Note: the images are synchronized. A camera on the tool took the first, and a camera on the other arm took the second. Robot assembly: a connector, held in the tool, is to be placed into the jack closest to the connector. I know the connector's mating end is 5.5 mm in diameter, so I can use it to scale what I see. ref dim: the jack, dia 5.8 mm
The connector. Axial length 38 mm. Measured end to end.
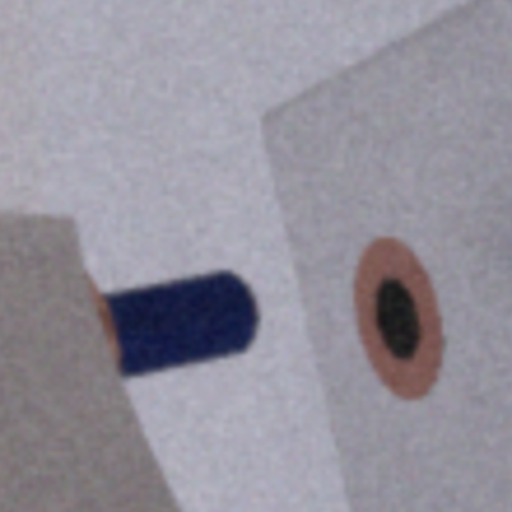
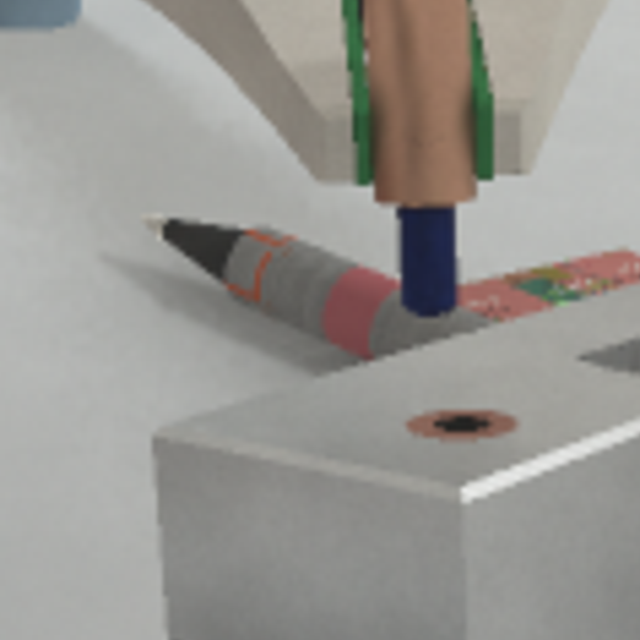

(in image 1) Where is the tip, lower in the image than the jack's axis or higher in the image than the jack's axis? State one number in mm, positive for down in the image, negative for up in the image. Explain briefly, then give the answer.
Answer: Tip at (245, 309), jack at (397, 318)
Gap along the axis ≈ 11.5 mm
Pushed straight in, it lands at (397, 276)
Its miss has a component of 40.9 px up in the image
Scale that way ≈ 15.03 px/mm
Offset = 40.9 / 15.03 = 2.7 mm
So: -2.7
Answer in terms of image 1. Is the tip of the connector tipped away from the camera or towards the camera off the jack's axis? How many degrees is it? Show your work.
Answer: If it were straight, the connector would be seen about 64° from end-on
It's seen about 64° from end-on
Its tail end leans 64 - 64 = 0°
So: 0°
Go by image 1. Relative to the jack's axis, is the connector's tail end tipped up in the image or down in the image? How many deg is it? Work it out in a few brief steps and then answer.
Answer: Tip at (245, 309)
10 mm back along its center line: (101, 339)
If it were straight, that would be at (101, 339)
The difference has a component of 0.0 px up in the image
At about 16.22 px/mm, that's 0.0 / 16.22 = 0.0 mm
Its tail end leans asin(0.0 / 10) = 0° that way
So: 0°
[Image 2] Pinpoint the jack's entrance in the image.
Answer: (462, 424)
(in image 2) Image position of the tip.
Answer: (430, 312)
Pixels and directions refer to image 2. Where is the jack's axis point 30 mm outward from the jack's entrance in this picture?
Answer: (450, 116)
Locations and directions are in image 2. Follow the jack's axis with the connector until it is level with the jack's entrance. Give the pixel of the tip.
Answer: (434, 428)
